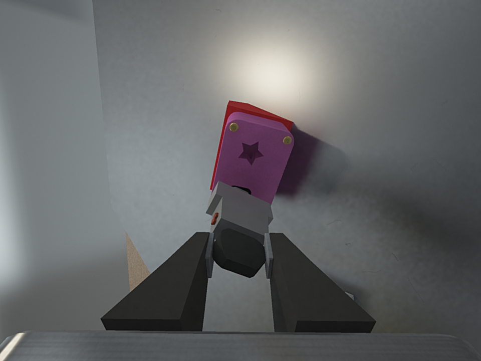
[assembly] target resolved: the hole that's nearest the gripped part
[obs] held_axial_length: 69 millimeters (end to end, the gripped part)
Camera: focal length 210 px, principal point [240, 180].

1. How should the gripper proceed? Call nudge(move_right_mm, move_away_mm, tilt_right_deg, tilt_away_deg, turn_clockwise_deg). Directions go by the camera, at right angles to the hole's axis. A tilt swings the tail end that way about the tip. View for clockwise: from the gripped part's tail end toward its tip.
nudge(-0.2, -0.4, 0, 0, -13)
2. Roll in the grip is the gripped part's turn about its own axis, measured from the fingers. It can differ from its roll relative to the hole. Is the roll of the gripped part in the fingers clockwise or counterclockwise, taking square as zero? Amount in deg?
clockwise, 26 degrees
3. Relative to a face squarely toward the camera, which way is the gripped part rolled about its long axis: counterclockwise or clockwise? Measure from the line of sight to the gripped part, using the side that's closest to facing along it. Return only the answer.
clockwise
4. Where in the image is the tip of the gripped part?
[240, 192]
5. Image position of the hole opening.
[239, 191]
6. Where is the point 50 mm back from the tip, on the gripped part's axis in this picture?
[239, 239]
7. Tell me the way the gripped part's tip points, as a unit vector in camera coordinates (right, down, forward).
[0.01, -0.45, 0.89]
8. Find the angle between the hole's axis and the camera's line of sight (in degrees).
30 degrees
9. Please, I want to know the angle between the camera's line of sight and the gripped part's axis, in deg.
30 degrees
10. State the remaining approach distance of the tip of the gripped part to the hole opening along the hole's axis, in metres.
0.0002 m
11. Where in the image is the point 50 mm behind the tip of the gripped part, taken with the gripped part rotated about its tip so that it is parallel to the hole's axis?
[239, 239]
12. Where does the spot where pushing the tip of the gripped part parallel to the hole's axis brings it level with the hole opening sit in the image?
[240, 192]
